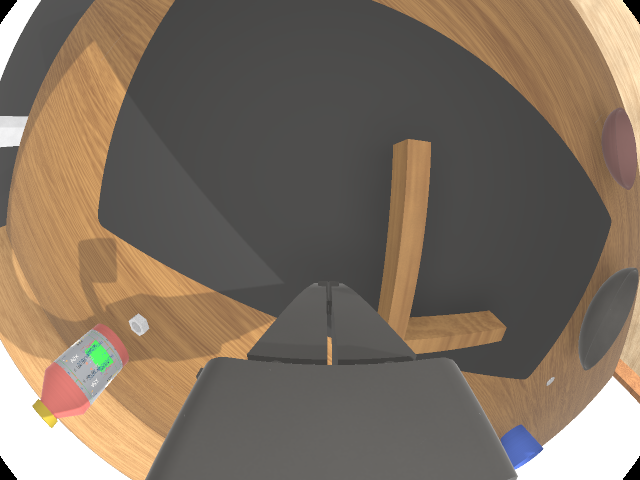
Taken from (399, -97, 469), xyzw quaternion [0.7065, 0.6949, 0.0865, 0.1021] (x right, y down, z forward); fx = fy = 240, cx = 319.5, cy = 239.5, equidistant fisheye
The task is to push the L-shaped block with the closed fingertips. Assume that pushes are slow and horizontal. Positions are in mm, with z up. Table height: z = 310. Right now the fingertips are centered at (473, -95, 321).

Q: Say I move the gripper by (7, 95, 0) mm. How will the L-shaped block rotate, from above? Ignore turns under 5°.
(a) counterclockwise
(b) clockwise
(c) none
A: c

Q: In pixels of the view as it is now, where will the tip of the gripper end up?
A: (452, 290)

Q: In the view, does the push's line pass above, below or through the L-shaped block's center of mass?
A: Through it

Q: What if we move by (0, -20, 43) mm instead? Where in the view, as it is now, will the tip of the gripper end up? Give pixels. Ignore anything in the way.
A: (290, 324)

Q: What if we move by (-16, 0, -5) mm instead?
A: (328, 263)
